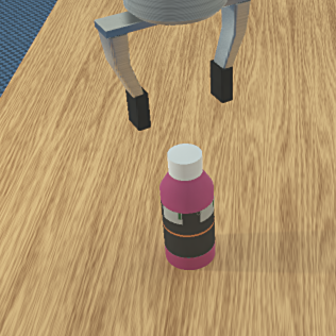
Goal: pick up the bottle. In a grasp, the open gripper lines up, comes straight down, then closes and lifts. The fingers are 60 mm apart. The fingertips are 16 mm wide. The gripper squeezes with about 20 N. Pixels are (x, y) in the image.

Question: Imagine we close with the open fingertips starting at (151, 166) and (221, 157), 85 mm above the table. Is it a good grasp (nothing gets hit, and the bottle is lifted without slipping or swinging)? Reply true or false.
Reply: false
